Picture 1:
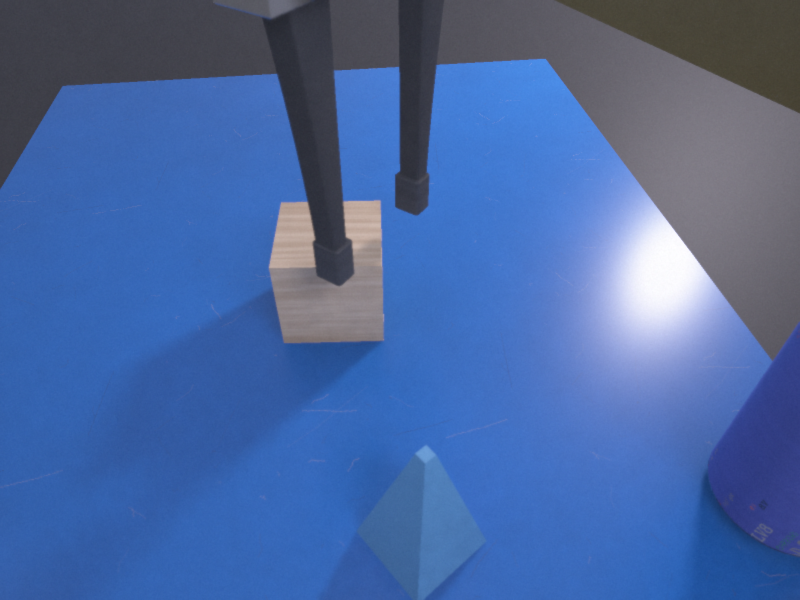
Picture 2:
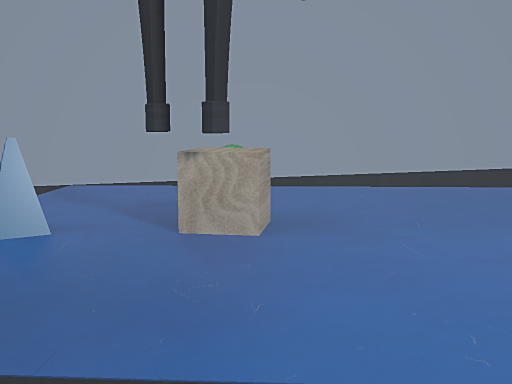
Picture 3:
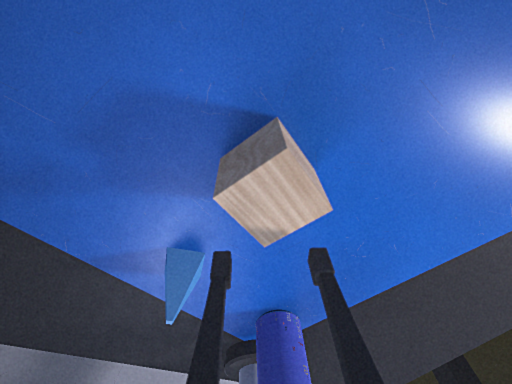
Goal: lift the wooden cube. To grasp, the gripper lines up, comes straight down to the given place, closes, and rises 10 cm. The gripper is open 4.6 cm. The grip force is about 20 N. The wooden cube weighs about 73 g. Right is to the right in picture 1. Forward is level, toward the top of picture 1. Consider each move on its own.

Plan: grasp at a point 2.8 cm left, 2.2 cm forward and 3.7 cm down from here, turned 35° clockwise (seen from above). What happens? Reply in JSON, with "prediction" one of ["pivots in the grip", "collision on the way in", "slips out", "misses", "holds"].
{"prediction": "collision on the way in"}

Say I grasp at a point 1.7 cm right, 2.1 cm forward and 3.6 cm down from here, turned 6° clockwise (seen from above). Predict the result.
A finger hits the wooden cube on the way in.

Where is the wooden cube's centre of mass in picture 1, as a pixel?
[332, 271]

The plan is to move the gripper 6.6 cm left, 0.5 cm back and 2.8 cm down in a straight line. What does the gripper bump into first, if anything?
The wooden cube

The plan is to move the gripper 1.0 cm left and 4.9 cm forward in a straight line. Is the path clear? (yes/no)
yes

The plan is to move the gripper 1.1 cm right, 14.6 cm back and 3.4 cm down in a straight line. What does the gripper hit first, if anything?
The plastic pyramid

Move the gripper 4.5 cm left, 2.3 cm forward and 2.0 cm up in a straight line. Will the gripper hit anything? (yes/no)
no
